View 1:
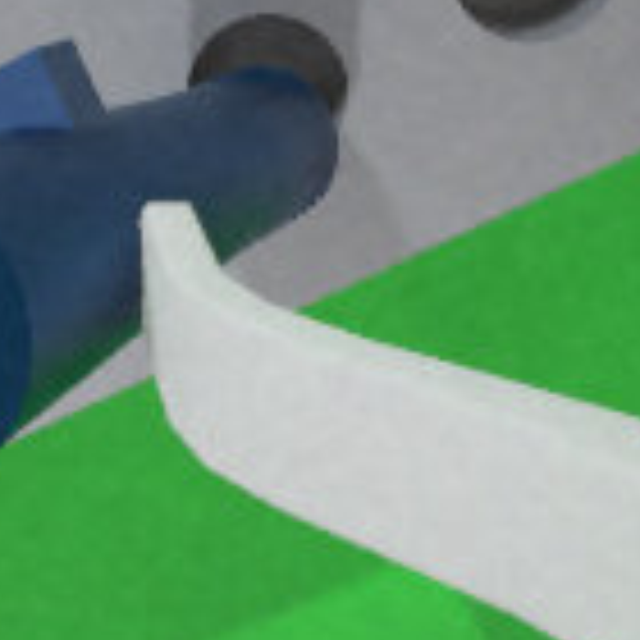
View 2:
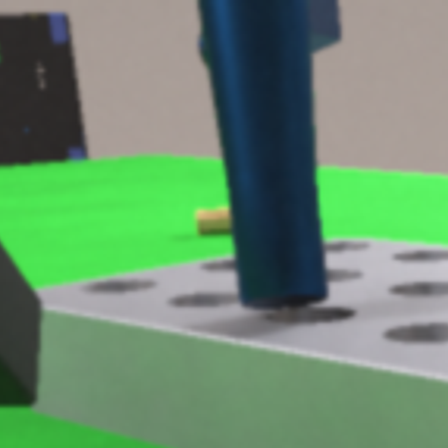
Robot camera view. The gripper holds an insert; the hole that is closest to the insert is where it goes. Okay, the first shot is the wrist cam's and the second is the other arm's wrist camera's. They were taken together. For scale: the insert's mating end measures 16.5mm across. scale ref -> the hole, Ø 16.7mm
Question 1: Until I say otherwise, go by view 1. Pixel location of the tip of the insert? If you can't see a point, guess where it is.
(264, 144)
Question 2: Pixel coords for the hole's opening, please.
(266, 94)
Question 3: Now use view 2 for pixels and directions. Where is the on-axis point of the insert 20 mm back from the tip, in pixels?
(272, 185)
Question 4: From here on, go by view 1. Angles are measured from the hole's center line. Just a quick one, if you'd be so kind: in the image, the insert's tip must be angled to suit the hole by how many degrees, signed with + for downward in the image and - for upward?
-2°
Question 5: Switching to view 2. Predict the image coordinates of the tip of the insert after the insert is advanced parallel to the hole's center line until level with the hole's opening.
(285, 317)
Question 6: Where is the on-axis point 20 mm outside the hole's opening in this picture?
(303, 197)
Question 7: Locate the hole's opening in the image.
(311, 315)
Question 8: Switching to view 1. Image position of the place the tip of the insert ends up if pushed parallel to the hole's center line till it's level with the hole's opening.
(264, 139)
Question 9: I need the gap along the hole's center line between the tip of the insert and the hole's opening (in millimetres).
3 mm
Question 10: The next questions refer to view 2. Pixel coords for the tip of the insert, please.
(284, 302)
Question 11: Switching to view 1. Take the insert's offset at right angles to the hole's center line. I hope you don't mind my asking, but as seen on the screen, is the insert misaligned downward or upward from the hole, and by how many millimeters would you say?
Downward, 5 mm
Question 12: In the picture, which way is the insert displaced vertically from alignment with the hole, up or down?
Down
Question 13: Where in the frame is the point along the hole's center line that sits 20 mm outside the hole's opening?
(262, 136)
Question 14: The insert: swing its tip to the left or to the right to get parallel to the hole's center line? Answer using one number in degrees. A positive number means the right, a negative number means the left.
-18
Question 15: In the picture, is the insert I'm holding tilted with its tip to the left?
No
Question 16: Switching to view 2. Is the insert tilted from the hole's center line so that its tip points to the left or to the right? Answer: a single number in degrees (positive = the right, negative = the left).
2
